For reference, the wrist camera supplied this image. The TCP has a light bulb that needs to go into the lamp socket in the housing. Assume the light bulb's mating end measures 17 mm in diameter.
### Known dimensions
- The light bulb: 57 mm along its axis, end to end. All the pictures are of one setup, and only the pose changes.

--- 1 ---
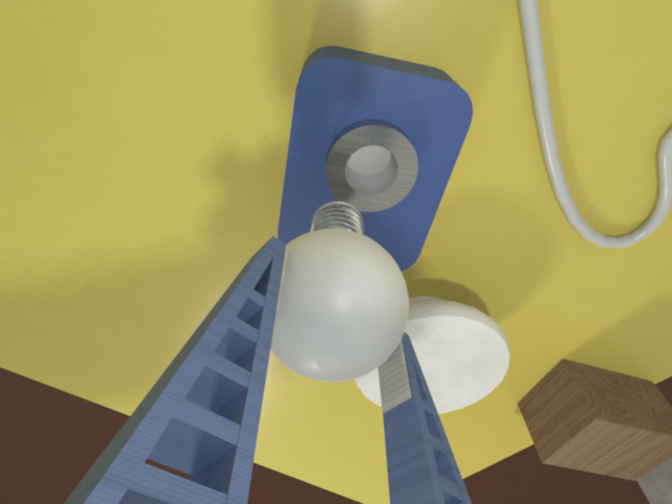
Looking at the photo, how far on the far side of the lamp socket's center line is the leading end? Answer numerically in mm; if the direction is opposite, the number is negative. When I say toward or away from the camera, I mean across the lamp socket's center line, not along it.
10.6

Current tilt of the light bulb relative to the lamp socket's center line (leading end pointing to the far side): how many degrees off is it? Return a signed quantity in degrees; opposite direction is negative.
-0.3

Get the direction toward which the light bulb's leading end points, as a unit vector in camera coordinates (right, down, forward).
[0.04, -0.59, 0.81]

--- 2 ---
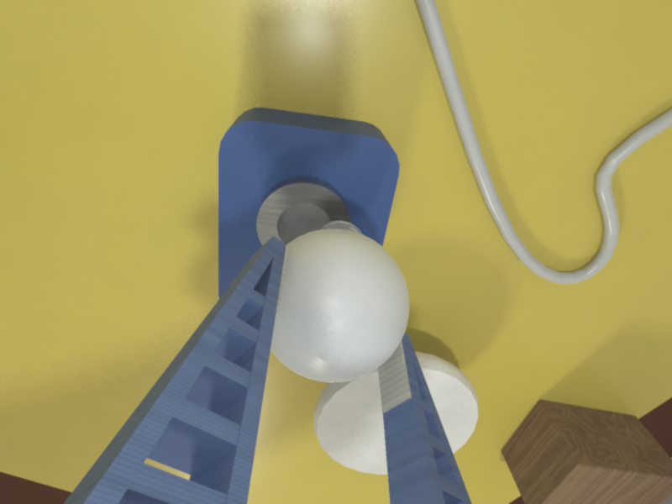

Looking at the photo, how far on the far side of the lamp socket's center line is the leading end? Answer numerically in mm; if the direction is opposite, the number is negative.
5.7

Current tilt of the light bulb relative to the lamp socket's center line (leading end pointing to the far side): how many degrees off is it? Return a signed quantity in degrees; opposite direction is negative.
5.2

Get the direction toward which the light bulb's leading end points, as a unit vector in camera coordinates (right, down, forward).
[0.06, -0.42, 0.91]

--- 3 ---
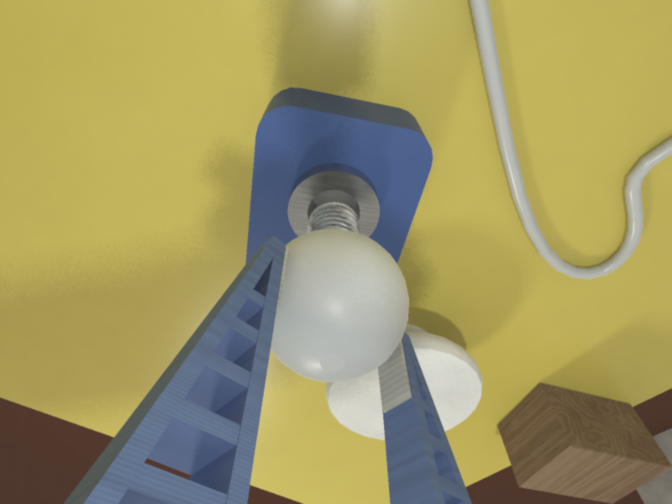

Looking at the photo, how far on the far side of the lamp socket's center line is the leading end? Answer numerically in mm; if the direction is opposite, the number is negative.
0.0

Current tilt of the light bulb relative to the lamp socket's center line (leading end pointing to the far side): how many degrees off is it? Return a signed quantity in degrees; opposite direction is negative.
0.0

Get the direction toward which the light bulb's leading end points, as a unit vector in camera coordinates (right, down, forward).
[0.00, -0.58, 0.81]

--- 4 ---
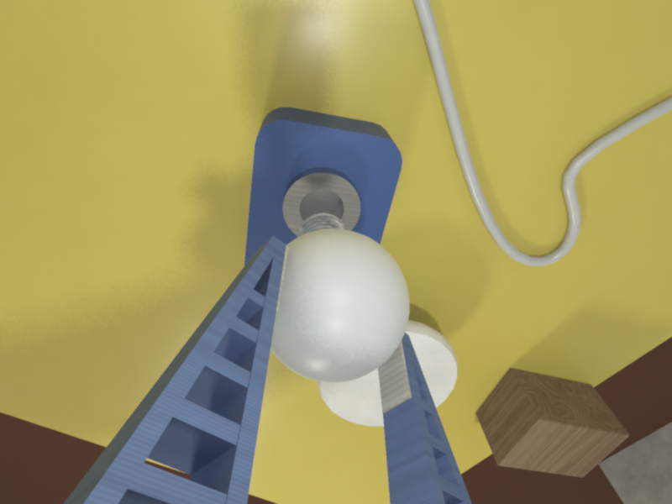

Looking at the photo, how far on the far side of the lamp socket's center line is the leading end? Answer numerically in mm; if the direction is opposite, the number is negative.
-4.8

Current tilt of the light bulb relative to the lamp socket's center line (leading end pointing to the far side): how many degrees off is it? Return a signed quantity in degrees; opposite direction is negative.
2.3

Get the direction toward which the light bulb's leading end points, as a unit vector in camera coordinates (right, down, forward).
[-0.10, -0.49, 0.87]

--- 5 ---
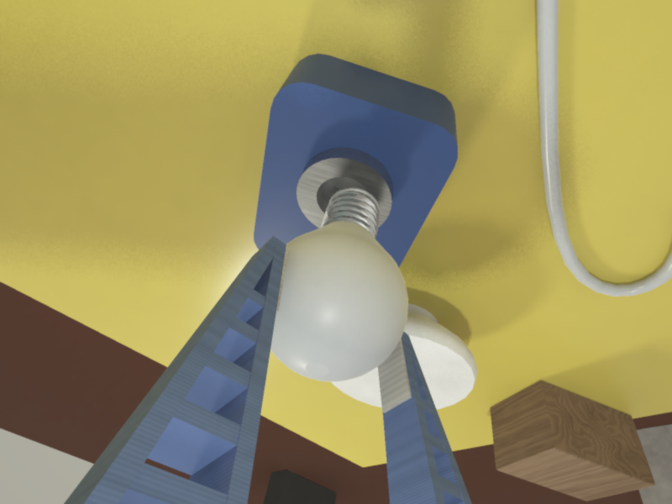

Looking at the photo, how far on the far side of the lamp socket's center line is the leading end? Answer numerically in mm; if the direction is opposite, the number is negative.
-0.9

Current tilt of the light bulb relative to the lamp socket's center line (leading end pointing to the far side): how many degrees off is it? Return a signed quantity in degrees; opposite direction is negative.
0.0

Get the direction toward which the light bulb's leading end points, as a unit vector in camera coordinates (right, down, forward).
[0.17, -0.69, 0.70]

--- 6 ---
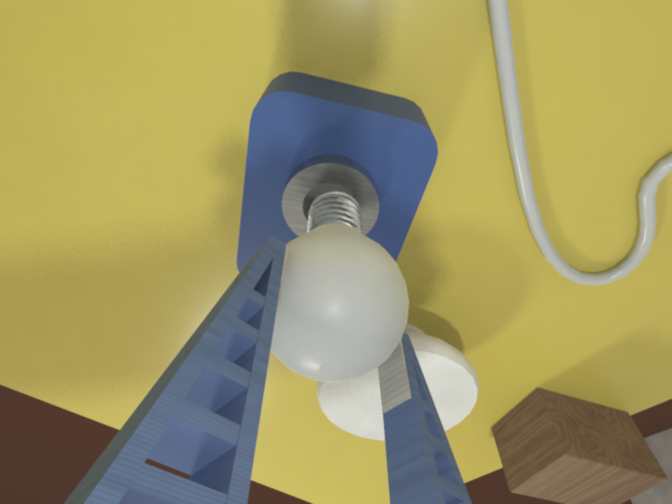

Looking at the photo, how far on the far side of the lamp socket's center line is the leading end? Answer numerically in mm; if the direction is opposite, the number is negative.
0.7

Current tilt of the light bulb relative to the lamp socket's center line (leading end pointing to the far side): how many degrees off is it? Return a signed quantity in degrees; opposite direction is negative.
-5.0

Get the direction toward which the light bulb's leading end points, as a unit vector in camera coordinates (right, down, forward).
[0.01, -0.67, 0.74]

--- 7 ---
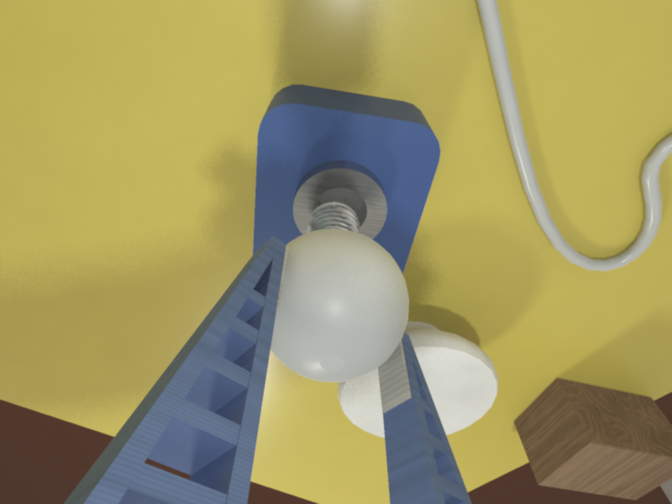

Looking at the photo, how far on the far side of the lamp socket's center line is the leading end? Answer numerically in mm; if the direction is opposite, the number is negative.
1.9

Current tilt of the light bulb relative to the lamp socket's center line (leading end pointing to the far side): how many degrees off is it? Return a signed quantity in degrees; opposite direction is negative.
0.3

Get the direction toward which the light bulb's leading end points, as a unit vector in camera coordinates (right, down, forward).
[0.00, -0.58, 0.81]
